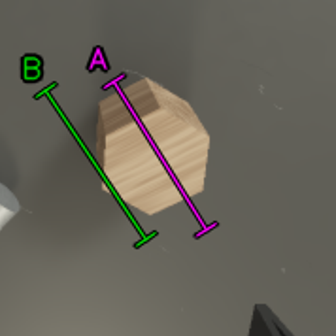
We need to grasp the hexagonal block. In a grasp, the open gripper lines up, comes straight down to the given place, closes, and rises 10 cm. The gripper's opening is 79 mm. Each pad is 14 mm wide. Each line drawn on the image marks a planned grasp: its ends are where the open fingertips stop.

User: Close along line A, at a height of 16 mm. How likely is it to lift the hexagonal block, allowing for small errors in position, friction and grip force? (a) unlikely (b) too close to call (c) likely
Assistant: c
